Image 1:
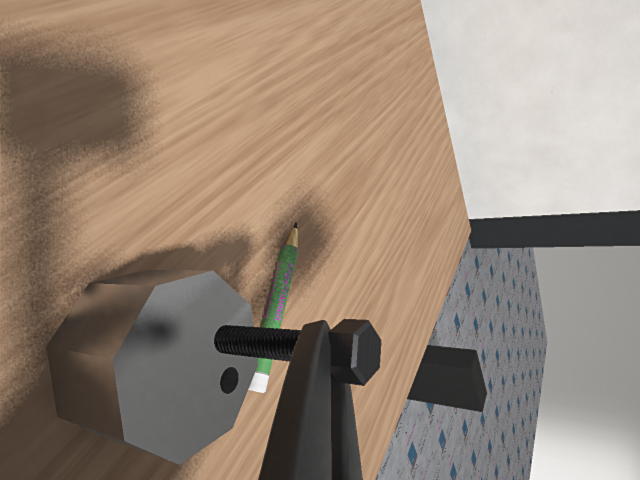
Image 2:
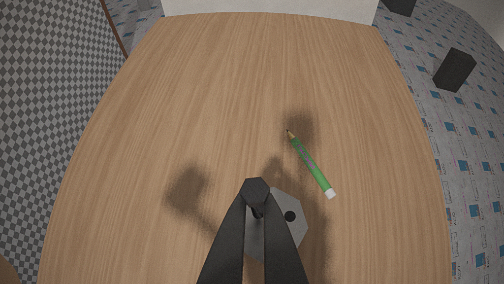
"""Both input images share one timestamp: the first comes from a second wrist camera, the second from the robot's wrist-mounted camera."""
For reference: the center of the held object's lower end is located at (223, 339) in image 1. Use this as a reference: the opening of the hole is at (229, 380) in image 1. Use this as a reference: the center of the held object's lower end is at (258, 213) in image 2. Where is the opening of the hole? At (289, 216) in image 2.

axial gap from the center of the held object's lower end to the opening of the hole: 15.3 mm
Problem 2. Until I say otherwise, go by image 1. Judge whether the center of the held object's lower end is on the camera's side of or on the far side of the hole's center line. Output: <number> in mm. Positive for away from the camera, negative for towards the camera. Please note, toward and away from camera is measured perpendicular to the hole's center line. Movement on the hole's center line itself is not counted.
-23.6
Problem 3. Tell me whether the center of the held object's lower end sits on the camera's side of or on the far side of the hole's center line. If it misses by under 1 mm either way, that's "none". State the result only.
camera's side
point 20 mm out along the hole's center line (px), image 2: (293, 210)
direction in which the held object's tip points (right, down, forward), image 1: [-0.82, 0.07, 0.57]
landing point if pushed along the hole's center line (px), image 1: (193, 335)
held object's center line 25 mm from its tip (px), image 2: (257, 205)
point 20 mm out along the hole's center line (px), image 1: (268, 387)
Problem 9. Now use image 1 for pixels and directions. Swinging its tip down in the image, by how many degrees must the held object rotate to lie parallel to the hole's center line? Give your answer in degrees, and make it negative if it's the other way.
-1
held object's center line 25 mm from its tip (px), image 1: (278, 344)
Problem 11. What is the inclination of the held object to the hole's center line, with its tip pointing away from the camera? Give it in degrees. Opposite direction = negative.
2
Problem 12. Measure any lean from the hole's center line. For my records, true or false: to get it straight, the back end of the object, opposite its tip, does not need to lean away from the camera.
False
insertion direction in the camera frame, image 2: [0.03, 0.53, 0.85]
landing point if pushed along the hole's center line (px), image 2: (258, 217)
